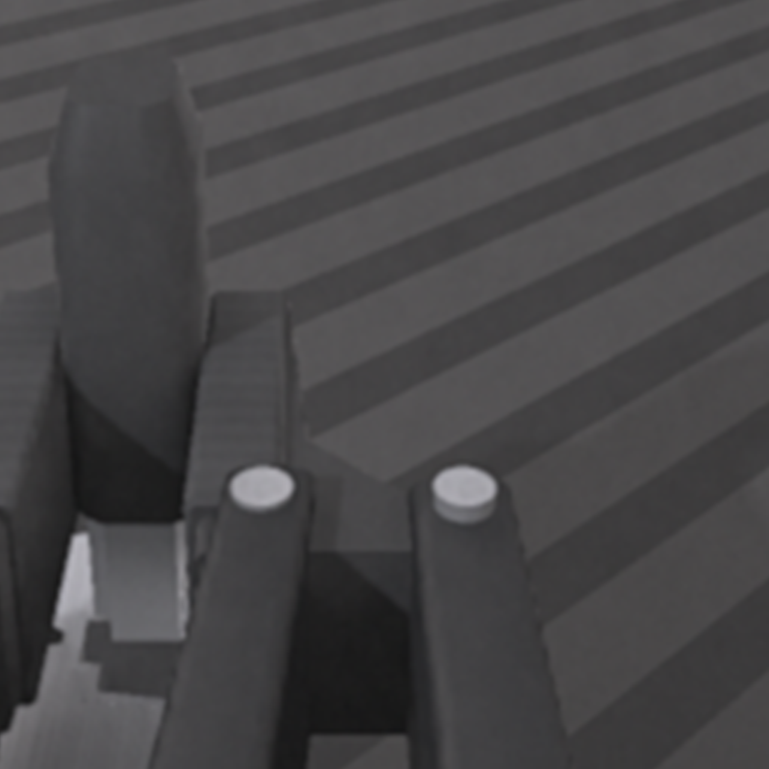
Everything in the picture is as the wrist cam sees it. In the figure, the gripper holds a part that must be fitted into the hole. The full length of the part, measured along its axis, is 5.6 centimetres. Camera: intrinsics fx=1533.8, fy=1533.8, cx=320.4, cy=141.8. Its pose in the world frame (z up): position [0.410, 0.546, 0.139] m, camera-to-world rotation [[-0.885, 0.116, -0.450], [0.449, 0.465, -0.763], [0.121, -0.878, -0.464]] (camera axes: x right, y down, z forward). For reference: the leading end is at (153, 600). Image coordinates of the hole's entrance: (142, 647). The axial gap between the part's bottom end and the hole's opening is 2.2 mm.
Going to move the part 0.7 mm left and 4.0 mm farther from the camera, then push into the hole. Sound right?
No. That move goes the wrong way. Tilt the part's tail end 7° right and 4° closer to the camera, pivoting on its leading end. Shift the part 0.7 mm left and 4.0 mm closer to the camera. Then slide it straight in.
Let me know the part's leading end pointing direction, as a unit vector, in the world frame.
[-0.08, 0.11, -0.99]
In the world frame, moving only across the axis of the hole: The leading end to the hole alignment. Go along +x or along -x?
+x
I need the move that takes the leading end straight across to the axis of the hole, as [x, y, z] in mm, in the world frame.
[2.3, 3.3, 0.0]
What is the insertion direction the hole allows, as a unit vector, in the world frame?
[0.00, 0.00, -1.00]
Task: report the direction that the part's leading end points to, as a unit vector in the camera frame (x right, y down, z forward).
[0.00, 0.91, 0.41]
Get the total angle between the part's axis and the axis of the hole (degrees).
8°
